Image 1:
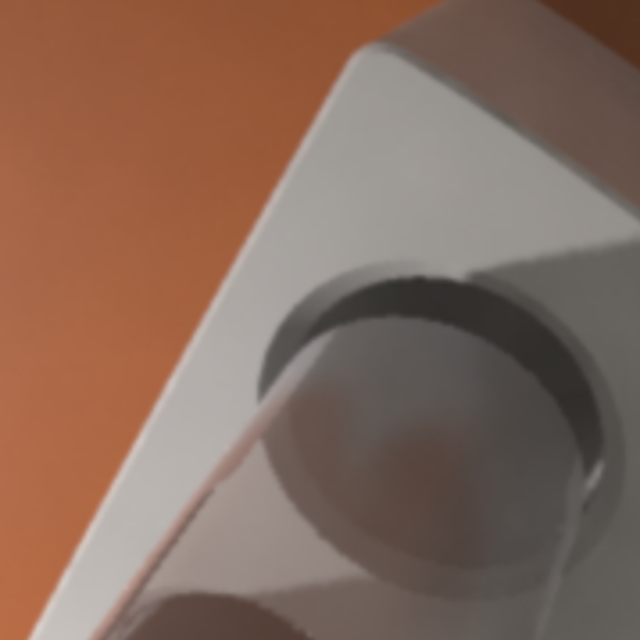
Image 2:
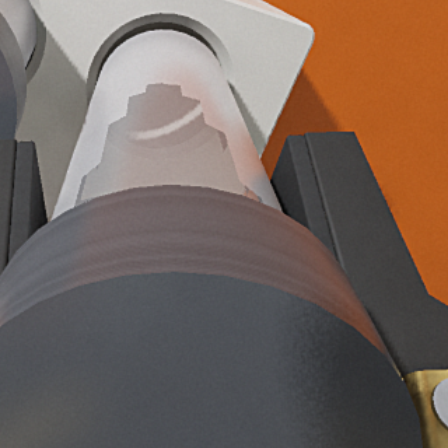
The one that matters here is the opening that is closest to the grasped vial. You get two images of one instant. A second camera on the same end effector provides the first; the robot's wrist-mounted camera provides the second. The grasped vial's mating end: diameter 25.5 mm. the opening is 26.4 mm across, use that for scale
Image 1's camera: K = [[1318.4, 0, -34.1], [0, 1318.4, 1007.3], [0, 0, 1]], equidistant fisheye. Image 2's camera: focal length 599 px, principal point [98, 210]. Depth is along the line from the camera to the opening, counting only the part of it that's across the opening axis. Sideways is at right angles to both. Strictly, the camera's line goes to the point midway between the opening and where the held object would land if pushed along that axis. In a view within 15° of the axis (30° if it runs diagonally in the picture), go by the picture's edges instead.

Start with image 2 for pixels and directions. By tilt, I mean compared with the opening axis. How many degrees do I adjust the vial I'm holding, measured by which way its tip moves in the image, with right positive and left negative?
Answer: -4.8°
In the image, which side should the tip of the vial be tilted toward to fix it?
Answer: Left
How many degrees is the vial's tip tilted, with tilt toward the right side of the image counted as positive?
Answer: 4.8°
